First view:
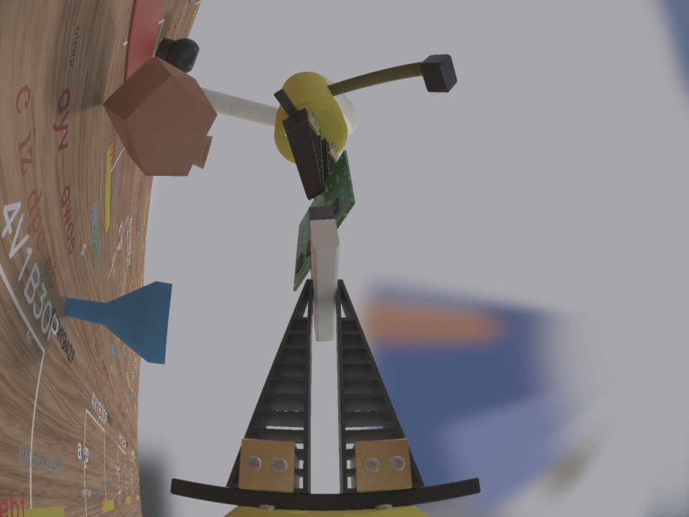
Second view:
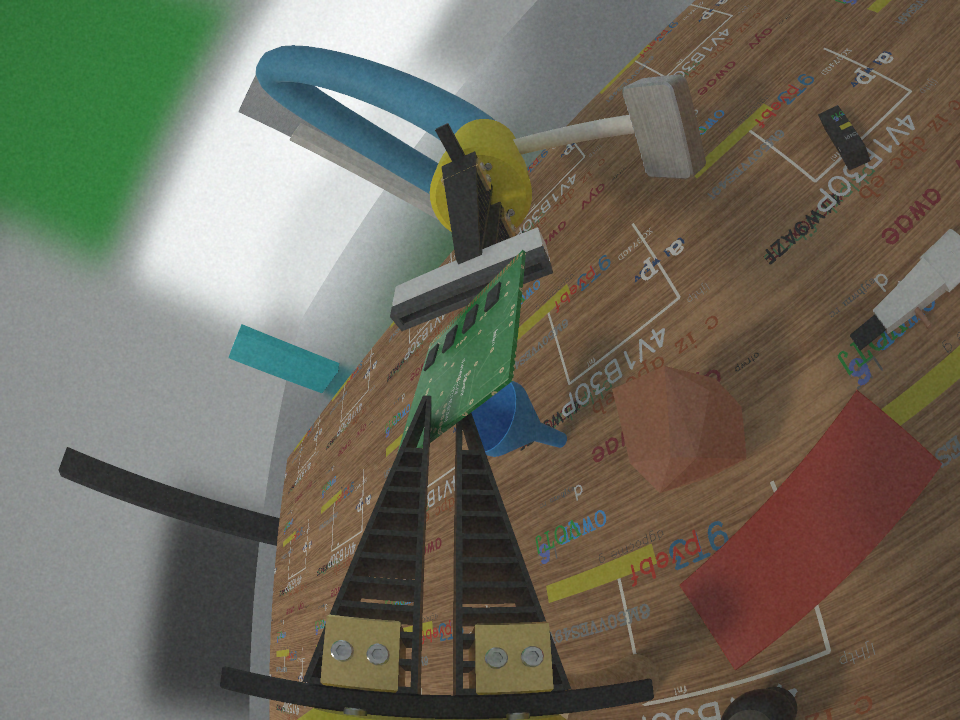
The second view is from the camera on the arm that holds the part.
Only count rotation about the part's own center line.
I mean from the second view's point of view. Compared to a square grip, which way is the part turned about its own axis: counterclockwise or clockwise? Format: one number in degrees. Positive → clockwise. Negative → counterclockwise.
32

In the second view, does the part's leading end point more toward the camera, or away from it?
Away

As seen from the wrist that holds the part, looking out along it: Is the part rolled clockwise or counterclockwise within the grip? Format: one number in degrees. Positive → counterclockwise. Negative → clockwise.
-32
